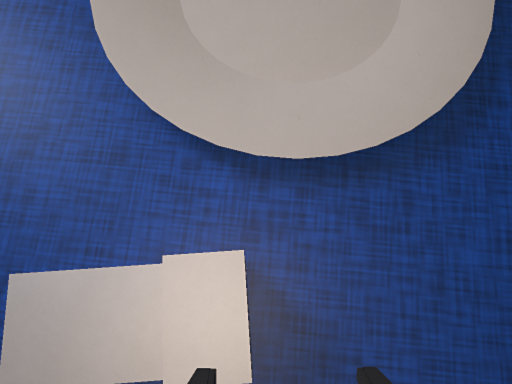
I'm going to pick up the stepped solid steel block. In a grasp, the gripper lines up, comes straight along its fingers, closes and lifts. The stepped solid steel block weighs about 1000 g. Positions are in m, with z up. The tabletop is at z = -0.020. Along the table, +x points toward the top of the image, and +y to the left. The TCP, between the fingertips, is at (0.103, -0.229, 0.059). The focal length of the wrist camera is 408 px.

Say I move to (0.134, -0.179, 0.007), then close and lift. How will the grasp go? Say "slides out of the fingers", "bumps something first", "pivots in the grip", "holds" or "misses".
bumps something first

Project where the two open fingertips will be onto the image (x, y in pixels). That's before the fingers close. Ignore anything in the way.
(119, 283) and (215, 282)

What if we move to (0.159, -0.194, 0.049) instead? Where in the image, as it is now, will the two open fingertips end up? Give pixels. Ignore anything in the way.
(130, 208) and (246, 207)
